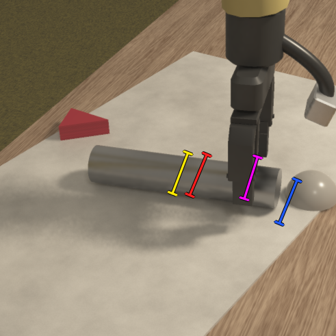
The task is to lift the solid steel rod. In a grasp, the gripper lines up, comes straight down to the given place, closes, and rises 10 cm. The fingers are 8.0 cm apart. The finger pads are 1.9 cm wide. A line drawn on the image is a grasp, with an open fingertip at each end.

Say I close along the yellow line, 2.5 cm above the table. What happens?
It slips out of the fingers as they lift.
